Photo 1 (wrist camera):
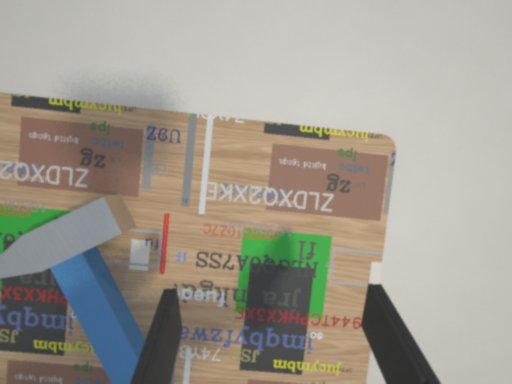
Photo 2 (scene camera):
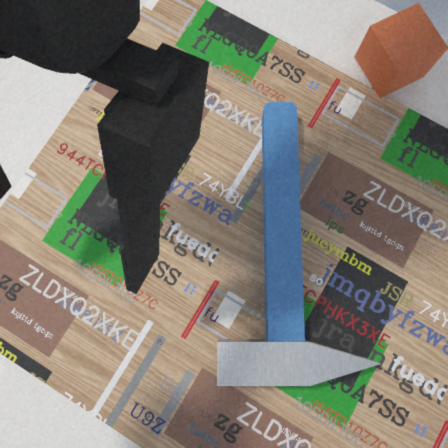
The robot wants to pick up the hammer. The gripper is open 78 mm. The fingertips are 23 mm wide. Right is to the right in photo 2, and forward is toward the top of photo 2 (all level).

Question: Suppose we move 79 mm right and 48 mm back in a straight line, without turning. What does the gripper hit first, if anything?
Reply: Nothing
